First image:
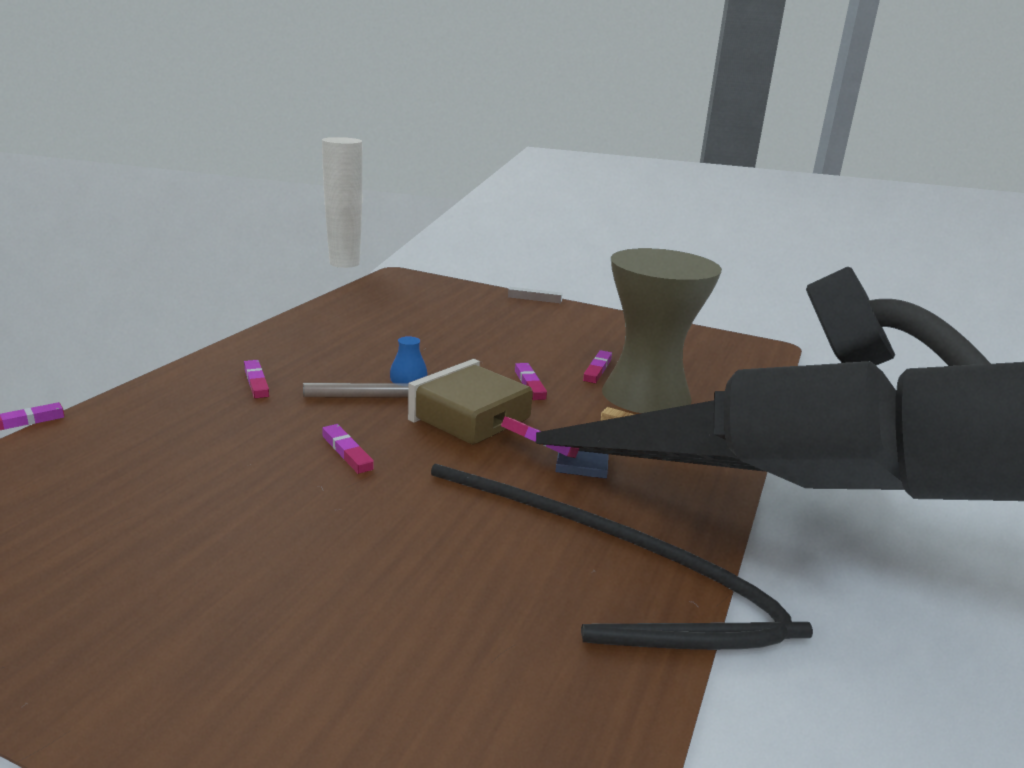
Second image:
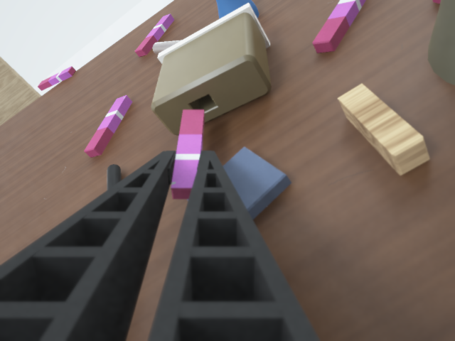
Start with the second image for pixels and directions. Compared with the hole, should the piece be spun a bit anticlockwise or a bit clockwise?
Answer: anticlockwise
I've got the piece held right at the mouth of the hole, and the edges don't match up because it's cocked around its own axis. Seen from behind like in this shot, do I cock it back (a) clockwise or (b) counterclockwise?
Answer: b
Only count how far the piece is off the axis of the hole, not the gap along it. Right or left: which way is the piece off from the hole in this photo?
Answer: It's off to the left.
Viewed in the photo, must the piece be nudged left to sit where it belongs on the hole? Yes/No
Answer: No
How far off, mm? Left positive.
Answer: 3.7 mm
